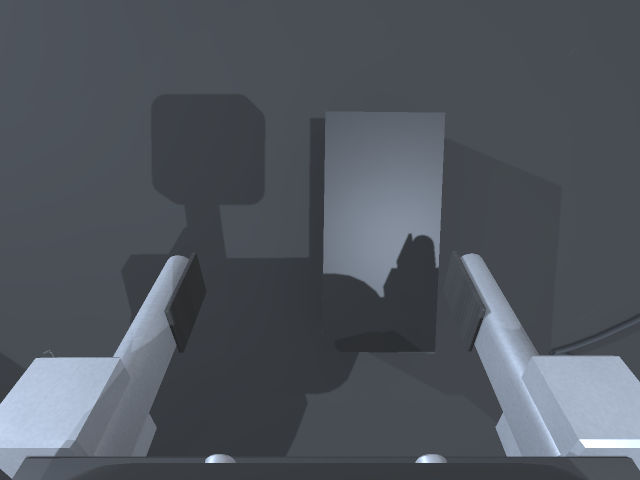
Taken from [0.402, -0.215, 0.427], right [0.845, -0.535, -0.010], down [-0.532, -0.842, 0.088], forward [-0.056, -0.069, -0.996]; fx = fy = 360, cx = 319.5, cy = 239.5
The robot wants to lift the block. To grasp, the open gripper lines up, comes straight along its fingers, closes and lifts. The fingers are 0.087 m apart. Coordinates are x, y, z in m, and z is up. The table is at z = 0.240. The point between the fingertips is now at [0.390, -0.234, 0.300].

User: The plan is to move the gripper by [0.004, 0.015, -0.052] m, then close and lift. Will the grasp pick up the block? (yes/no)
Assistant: no

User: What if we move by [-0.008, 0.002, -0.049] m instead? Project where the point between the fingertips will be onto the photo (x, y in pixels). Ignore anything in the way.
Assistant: [308, 260]

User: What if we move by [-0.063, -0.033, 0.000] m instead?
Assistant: [228, 435]

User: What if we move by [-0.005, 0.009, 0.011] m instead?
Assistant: [295, 263]

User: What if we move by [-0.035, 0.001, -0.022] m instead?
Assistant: [251, 304]
